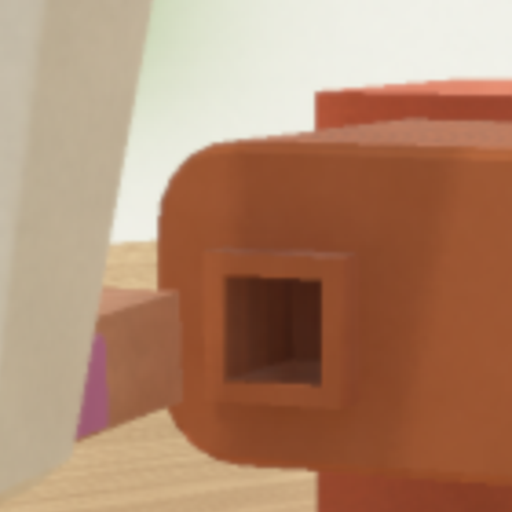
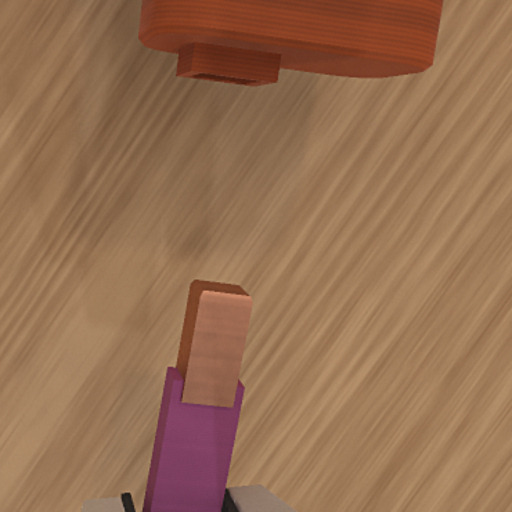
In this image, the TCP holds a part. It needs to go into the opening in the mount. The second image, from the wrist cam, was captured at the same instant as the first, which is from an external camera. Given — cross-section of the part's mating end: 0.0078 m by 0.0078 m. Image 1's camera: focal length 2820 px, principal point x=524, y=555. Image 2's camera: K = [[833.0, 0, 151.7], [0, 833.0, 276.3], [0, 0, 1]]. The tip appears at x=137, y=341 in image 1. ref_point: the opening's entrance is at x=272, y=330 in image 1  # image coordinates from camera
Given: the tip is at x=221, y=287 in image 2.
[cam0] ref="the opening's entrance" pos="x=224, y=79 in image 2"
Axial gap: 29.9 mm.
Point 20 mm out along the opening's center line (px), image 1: x=161, y=360
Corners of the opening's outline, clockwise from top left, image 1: x=223, y=275, x=320, y=280, x=321, y=385, x=224, y=380
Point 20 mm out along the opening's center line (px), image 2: x=206, y=216
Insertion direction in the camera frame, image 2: [0.12, -0.98, -0.16]
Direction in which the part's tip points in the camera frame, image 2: [0.16, -0.97, -0.20]
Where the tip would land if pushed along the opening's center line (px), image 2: x=249, y=80
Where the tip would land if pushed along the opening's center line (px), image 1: x=306, y=298
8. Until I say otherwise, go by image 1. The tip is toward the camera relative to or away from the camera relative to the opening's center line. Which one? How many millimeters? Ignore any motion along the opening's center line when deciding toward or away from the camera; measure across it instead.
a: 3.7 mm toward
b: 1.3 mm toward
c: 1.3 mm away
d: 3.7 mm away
a
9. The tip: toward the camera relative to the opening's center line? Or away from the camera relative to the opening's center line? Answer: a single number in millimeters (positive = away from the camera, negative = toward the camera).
-3.7
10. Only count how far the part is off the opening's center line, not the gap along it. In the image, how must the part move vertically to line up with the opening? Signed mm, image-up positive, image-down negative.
-1.8 mm
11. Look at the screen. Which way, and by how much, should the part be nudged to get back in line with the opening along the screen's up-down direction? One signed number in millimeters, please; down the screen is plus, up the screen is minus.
+1.8 mm
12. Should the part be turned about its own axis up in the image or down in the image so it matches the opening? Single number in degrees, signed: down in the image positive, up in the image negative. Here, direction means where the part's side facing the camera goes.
0
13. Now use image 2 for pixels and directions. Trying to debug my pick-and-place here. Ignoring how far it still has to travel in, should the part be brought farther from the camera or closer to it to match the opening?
Farther
